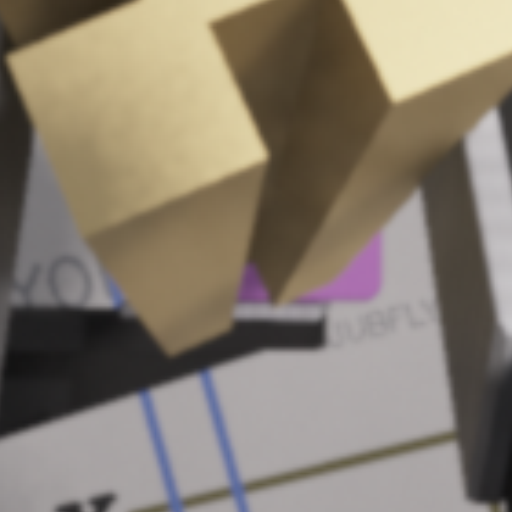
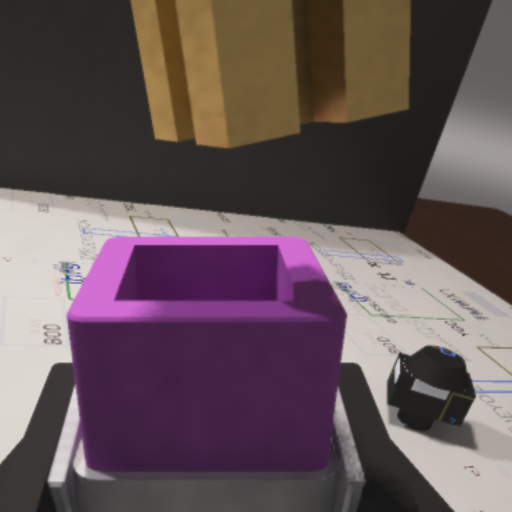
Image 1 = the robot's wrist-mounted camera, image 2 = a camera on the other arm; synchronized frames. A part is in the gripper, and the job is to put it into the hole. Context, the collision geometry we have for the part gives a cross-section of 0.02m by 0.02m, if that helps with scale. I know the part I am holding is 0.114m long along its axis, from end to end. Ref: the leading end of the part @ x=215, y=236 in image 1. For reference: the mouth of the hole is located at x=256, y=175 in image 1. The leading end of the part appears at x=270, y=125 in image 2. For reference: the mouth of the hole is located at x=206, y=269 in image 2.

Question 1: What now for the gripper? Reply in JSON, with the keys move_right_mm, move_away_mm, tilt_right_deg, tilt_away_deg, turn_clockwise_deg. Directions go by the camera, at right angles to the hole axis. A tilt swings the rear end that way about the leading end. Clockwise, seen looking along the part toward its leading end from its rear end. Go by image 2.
{"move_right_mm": -7.2, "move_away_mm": 4.5, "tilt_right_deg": 9, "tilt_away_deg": 0, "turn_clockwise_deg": 24}
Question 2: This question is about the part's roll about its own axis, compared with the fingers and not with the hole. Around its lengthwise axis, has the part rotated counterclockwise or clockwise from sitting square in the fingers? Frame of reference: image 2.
Counterclockwise
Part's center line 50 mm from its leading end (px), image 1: x=217, y=164
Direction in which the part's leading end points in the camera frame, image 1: [0.00, 0.28, 0.96]
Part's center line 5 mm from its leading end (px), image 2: x=266, y=74
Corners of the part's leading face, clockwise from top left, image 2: x=155, y=138, x=299, y=109, x=408, y=109, x=228, y=148
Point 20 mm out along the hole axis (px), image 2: x=206, y=103
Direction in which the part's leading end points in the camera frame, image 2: [0.15, 0.88, 0.45]
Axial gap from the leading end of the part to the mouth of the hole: 18.2 mm
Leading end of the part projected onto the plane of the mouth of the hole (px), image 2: x=262, y=282
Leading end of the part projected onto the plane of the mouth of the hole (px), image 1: x=217, y=231
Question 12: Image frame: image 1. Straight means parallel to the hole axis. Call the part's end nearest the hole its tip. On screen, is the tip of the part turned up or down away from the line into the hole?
down
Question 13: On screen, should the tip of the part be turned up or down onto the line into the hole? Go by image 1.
up
